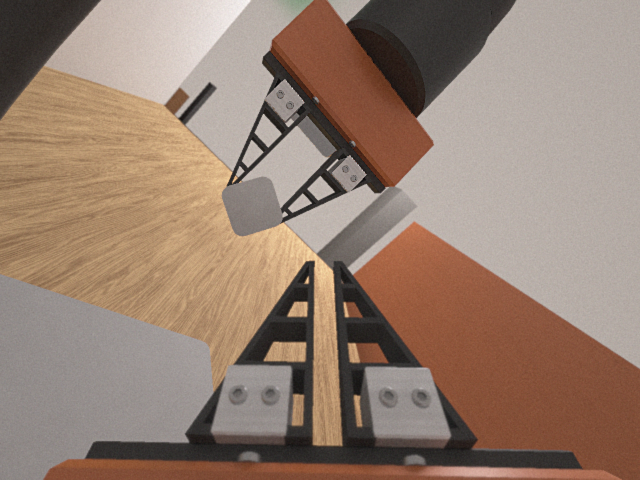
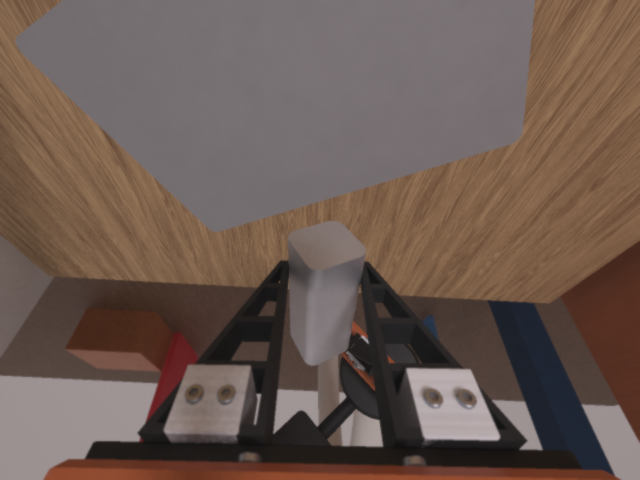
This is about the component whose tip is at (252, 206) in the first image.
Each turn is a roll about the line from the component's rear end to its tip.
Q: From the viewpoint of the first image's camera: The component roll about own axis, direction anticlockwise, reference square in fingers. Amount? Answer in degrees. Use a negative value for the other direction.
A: -28
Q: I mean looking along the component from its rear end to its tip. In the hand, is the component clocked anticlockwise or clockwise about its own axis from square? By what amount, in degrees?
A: 28° anticlockwise
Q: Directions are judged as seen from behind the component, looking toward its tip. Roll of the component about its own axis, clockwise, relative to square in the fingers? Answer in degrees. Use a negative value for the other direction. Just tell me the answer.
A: -28
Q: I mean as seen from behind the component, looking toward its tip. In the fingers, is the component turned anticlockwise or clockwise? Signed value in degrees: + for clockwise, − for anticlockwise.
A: -28
